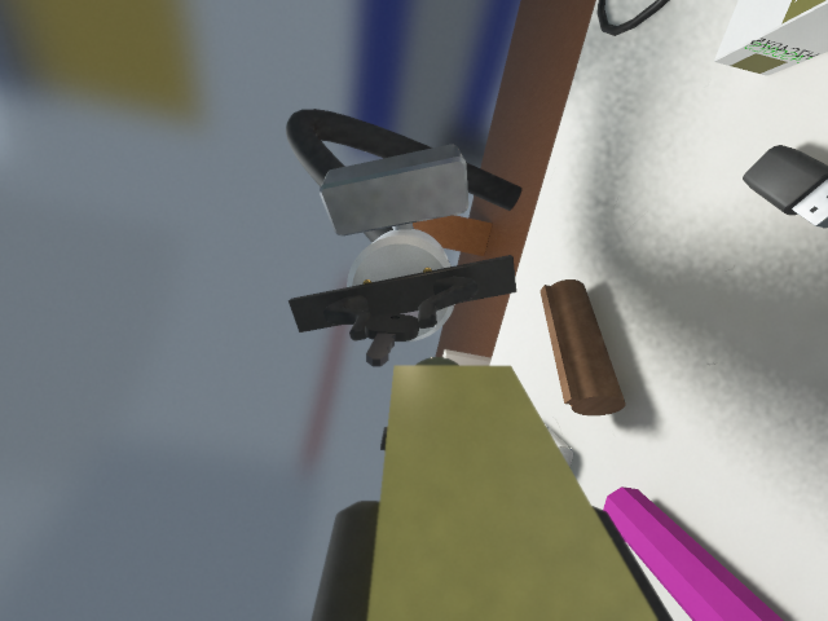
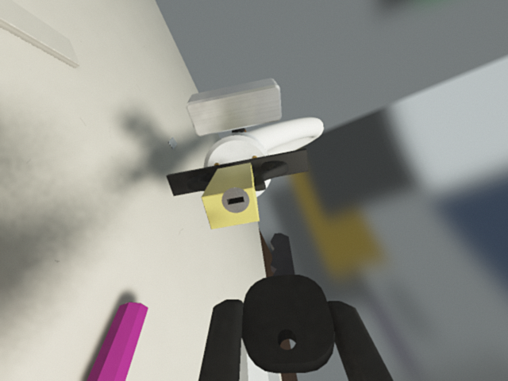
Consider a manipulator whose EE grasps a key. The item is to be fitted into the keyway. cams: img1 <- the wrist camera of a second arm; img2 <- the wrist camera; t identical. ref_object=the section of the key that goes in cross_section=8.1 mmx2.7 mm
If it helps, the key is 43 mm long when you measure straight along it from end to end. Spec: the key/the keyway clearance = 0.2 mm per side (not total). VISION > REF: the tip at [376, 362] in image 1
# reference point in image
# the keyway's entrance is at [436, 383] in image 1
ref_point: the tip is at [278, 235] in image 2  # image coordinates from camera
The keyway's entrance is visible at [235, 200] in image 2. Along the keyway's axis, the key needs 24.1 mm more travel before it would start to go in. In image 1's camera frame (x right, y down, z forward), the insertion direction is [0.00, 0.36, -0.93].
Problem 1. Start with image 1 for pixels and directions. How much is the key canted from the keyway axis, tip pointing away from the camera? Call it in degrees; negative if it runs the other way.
-2

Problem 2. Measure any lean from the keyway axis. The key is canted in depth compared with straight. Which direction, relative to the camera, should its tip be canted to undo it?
Away from the camera

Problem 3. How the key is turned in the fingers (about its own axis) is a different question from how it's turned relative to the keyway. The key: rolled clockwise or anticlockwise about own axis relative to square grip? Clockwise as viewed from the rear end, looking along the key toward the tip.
Anticlockwise

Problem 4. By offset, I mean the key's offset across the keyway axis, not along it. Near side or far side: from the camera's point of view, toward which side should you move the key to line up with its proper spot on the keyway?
Near side

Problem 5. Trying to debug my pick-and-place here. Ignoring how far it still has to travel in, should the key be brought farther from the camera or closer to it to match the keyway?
Closer

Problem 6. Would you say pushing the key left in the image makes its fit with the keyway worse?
Yes

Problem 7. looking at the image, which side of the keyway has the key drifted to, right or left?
left

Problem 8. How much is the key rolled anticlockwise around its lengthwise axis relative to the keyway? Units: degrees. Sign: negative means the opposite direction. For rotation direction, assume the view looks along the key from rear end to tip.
1

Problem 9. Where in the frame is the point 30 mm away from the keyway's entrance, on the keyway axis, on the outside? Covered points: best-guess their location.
[429, 330]

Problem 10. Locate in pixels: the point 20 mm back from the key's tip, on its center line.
[387, 338]

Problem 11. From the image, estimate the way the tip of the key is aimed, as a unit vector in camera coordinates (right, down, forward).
[-0.10, 0.32, -0.94]

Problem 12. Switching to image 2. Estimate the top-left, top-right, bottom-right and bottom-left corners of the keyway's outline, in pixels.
[226, 199], [243, 196], [244, 201], [228, 204]

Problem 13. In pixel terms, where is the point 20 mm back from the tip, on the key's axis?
[281, 276]

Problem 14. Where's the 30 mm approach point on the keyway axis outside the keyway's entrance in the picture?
[231, 233]

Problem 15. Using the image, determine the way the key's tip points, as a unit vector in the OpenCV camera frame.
[0.07, -0.42, 0.91]

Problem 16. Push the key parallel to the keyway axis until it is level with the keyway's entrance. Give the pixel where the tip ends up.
[271, 209]

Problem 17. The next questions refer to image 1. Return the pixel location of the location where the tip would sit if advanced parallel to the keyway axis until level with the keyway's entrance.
[365, 413]
